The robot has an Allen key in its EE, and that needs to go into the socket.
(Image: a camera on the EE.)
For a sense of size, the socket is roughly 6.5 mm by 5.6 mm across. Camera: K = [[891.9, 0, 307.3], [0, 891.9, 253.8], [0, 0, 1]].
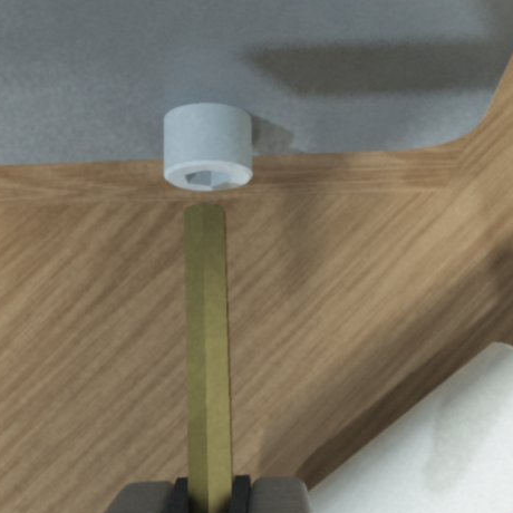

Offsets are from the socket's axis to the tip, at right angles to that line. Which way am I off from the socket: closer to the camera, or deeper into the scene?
Deeper into the scene.

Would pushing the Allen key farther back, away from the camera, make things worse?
Yes

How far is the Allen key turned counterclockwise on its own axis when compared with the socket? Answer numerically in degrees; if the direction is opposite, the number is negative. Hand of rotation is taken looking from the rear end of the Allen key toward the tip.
0.0

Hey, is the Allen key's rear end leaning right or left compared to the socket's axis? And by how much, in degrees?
0.6° right

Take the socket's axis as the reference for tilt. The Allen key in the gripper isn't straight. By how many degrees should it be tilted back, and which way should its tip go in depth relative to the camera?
5.0°, tip toward the camera
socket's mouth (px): (208, 178)
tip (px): (205, 209)
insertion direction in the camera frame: [-0.04, -0.97, 0.24]
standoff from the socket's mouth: 3.8 mm
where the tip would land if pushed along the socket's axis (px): (204, 180)
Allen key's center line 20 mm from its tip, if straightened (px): (206, 369)
